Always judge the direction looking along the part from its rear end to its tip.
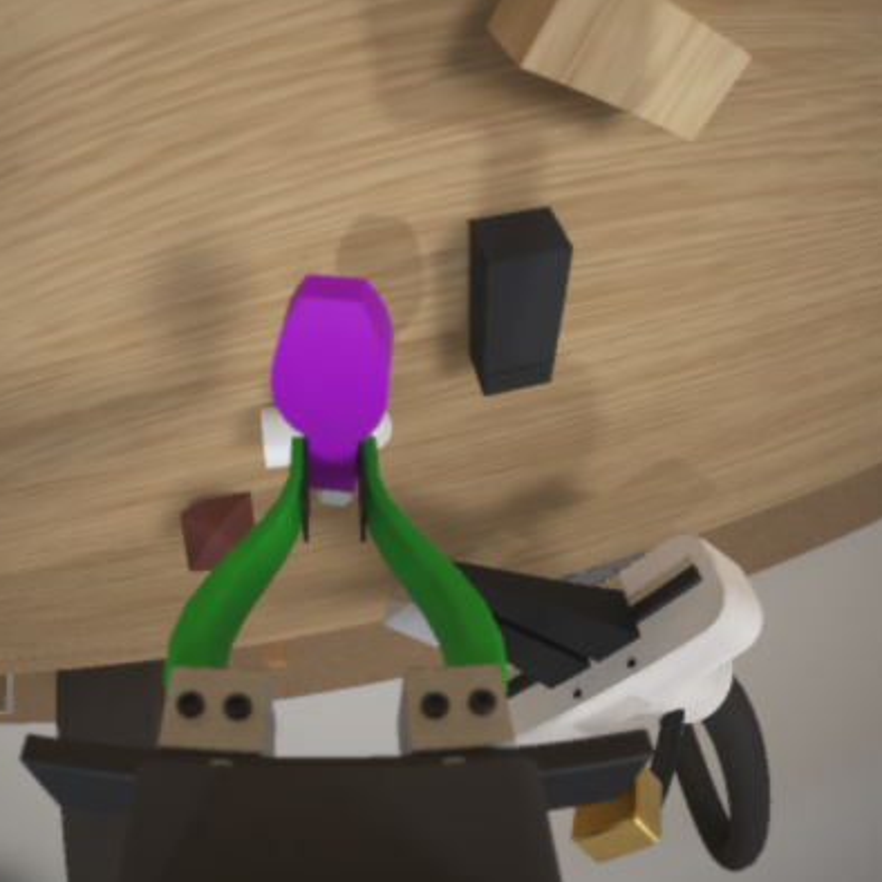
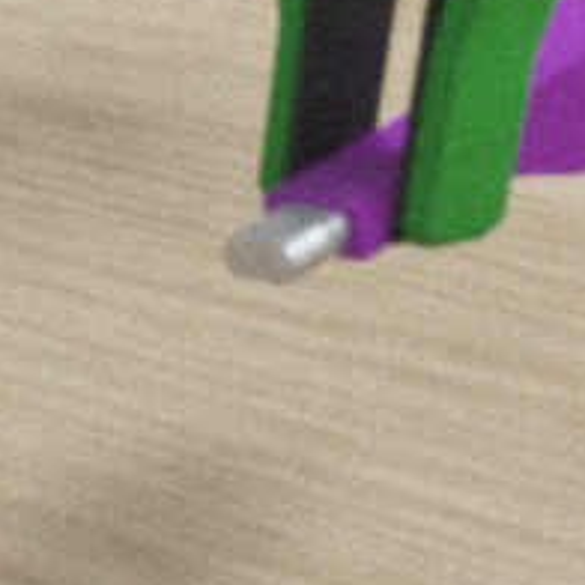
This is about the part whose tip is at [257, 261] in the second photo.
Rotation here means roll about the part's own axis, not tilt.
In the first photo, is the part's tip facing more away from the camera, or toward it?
Away

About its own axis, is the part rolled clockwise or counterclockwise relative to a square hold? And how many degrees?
8° clockwise
